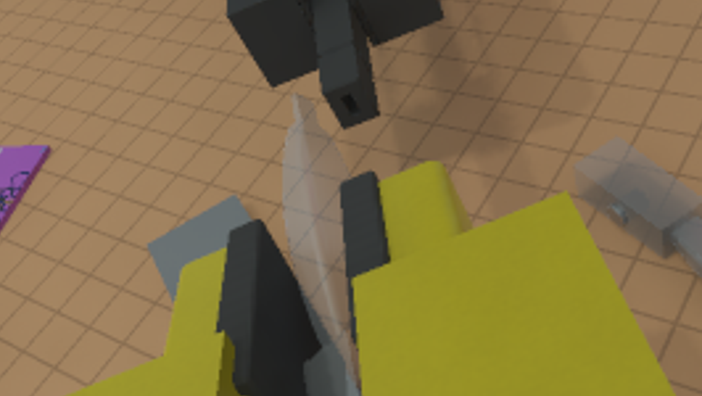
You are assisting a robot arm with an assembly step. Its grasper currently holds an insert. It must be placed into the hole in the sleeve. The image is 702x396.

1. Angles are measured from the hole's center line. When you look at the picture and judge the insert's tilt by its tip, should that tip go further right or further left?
The tip should go further right.
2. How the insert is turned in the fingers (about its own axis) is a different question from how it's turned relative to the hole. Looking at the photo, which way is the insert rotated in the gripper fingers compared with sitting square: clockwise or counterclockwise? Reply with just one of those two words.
counterclockwise
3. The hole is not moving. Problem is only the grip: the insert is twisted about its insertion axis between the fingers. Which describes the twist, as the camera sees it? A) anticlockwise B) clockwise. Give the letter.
A
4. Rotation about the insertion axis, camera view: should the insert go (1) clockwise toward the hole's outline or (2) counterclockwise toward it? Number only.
1
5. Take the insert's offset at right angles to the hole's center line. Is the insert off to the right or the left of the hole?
It's off to the left.
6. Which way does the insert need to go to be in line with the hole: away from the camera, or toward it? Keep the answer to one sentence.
It needs to go away from the camera.
